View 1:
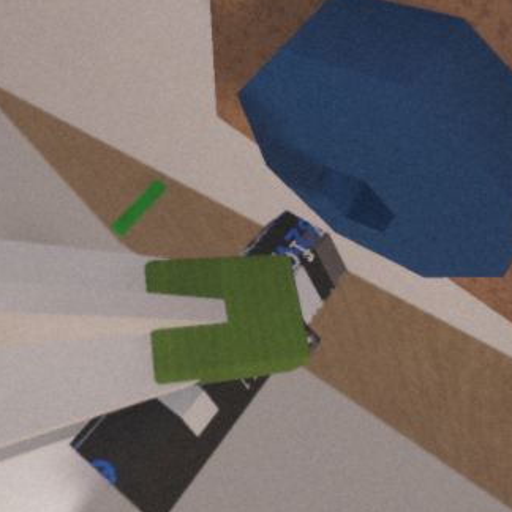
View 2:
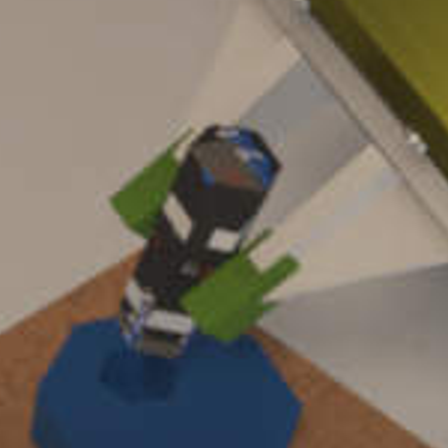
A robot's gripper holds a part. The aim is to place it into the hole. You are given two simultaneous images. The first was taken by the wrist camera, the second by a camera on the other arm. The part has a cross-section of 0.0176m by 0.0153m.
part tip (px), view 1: [306, 246]
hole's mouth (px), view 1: [353, 200]
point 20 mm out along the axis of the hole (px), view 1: [291, 281]
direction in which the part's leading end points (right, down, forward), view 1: [0.59, -0.63, 0.51]
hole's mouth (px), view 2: [139, 373]
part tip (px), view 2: [155, 325]
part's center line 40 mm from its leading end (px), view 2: [220, 188]
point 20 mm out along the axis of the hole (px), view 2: [154, 303]
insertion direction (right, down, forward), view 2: [-0.08, 0.65, 0.76]
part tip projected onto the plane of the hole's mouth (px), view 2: [144, 370]
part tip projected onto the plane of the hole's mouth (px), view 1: [346, 194]

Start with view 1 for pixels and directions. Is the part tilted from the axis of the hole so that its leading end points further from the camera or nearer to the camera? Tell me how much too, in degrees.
further, 10°

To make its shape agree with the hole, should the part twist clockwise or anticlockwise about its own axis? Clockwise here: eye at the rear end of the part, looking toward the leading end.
anticlockwise

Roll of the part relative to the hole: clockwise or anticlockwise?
clockwise

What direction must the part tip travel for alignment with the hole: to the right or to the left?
right

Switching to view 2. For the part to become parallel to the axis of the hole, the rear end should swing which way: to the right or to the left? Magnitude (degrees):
left, 9°

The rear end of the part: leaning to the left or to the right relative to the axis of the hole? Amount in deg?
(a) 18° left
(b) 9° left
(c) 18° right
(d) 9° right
d

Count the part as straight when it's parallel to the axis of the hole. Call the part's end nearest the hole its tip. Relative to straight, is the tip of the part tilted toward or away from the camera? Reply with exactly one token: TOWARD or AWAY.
AWAY

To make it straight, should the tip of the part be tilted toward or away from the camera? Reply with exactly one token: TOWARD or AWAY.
TOWARD
